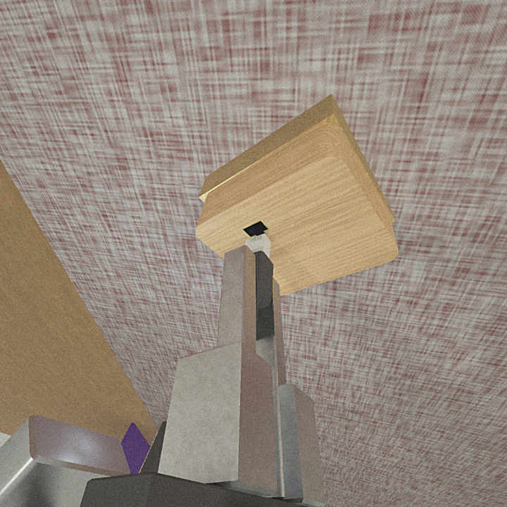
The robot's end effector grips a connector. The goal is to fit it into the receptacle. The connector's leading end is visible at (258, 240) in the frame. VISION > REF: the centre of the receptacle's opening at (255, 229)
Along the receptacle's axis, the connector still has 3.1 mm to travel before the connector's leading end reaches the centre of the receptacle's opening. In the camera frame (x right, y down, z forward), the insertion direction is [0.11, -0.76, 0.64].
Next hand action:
Turn the connector 8.3° counterclockwise, as seen from its back end. Shift the connector 2.4 mm left and 5.0 mm towards the camera. Then push it straight in.
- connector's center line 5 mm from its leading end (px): (257, 247)
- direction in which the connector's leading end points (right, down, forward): [0.10, -0.74, 0.67]
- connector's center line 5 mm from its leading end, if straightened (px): (257, 247)
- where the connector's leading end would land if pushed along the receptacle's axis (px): (258, 236)
